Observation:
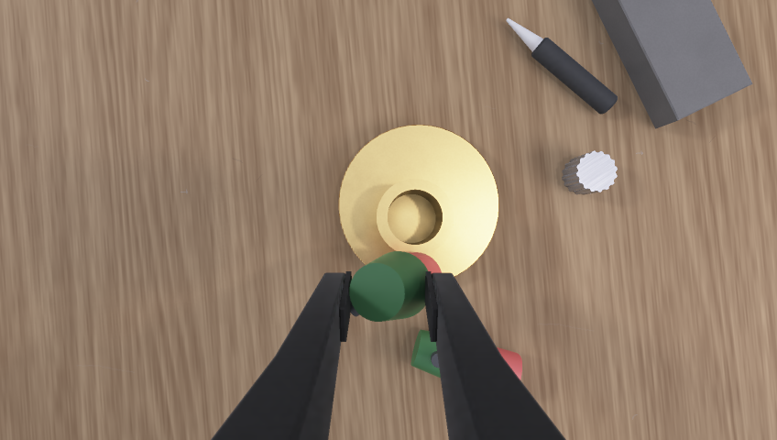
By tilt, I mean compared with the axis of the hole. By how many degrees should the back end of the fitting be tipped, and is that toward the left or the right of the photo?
18°, toward the right.
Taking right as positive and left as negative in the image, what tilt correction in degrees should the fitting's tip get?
-18°
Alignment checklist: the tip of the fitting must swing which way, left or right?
left
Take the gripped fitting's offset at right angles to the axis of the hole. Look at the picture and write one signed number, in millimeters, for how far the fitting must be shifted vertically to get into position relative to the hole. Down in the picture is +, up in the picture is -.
-22.8 mm
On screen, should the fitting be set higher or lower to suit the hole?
higher
